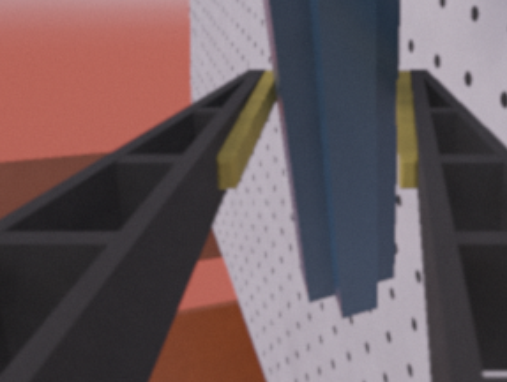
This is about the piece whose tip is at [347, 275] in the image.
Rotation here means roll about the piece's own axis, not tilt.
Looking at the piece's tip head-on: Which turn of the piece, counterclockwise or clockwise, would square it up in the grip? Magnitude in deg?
counterclockwise, 18°

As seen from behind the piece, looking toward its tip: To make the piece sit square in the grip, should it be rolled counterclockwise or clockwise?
clockwise

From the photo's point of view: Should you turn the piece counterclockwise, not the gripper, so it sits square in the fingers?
no
